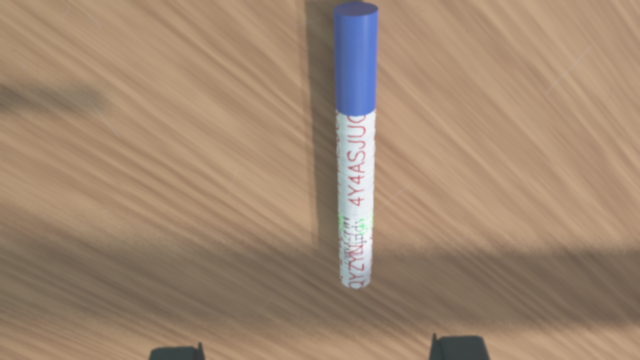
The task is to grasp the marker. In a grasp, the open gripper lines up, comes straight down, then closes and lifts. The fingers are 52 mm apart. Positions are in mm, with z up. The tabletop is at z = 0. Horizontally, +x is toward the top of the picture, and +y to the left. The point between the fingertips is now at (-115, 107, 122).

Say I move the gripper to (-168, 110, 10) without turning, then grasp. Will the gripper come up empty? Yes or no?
Yes
